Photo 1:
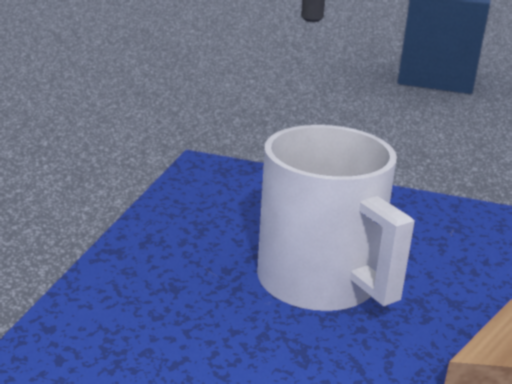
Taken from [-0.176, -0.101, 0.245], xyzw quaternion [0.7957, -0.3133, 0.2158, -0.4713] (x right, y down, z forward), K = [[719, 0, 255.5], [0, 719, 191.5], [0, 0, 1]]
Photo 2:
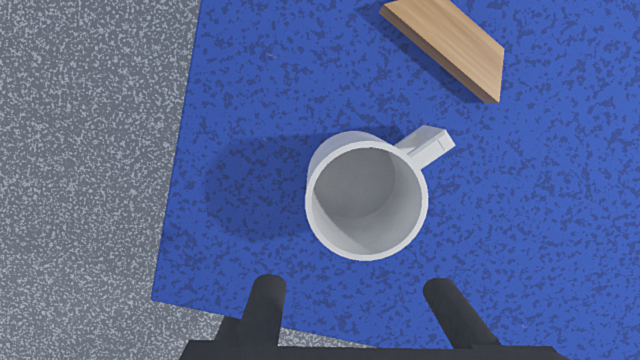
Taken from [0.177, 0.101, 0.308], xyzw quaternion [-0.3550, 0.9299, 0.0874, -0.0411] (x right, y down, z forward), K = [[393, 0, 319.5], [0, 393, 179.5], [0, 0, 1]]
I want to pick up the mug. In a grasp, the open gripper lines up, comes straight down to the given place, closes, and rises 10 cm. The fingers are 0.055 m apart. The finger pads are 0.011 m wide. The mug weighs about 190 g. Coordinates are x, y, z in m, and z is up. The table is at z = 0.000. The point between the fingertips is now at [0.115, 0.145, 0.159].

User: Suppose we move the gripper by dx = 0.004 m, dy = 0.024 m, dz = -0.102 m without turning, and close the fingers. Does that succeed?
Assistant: No.
